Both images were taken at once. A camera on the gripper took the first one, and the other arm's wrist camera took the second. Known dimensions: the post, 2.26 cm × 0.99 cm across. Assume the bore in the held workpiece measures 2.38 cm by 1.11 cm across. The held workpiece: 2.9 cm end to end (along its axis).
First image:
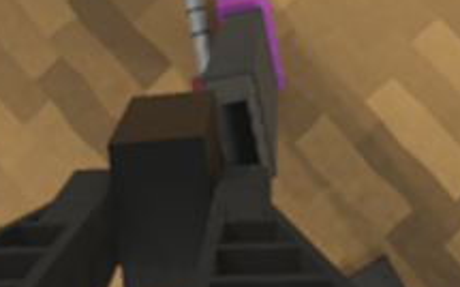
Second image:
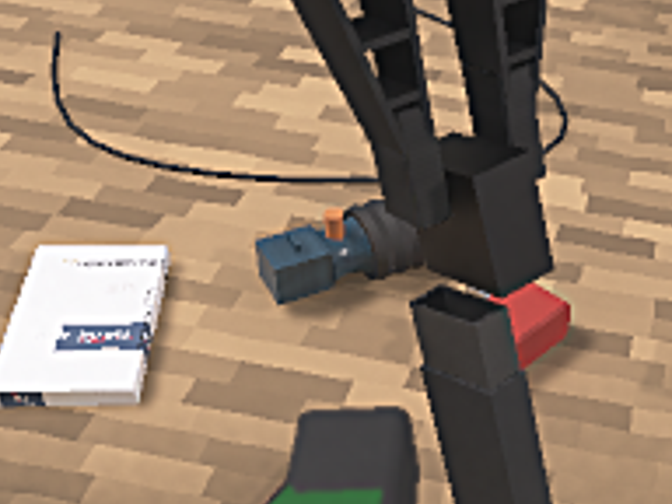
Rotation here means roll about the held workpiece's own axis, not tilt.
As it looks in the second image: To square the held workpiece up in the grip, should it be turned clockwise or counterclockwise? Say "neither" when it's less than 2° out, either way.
Clockwise
